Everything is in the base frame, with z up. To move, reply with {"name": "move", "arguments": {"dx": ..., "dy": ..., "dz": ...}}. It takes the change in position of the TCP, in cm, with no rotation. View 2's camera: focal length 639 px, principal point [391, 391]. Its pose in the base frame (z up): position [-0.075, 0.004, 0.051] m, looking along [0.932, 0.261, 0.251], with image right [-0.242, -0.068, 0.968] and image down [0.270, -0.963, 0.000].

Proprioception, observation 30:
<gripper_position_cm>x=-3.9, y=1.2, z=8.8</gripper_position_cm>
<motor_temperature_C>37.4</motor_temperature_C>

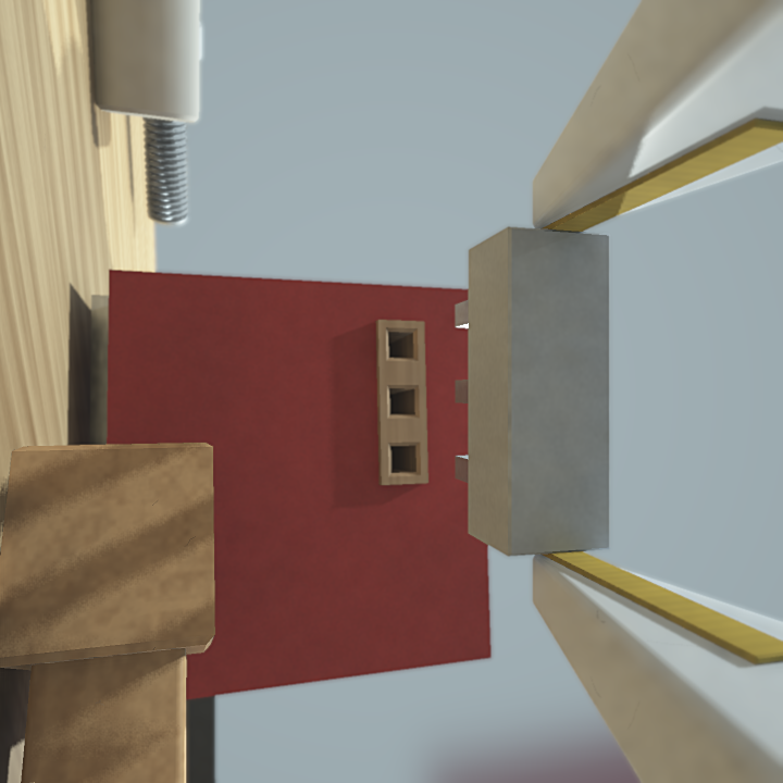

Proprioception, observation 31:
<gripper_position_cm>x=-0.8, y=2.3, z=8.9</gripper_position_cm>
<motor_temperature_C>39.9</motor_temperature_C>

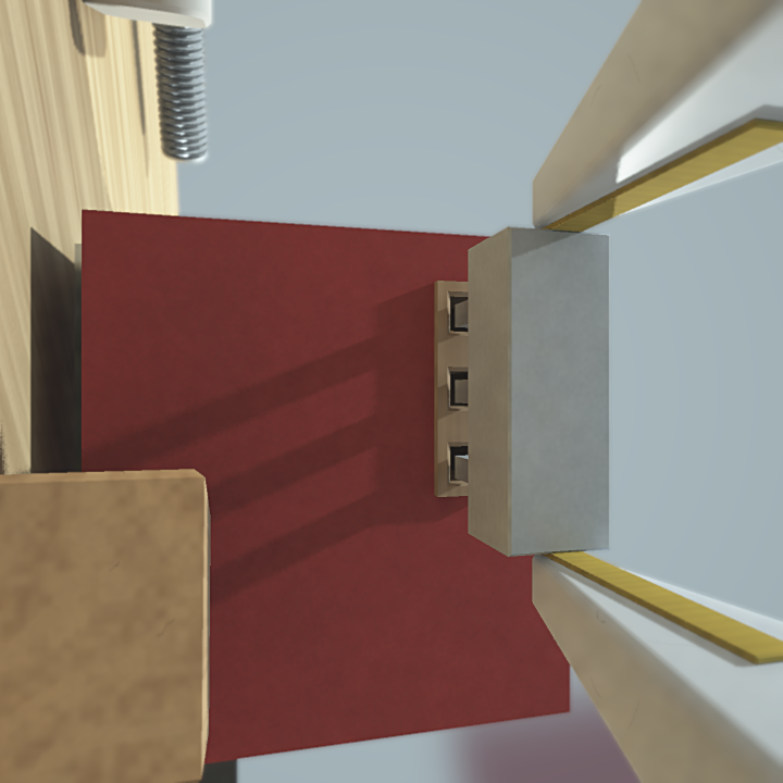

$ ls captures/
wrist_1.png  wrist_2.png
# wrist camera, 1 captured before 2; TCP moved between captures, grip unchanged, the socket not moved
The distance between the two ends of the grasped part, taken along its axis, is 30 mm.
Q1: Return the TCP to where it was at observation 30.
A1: {"name": "move", "arguments": {"dx": -3.1, "dy": -1.1, "dz": -0.1}}
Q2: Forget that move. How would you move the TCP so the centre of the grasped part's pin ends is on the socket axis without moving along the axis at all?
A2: {"name": "move", "arguments": {"dx": 0.0, "dy": 0.0, "dz": 0.0}}
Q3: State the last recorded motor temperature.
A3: 39.9 C
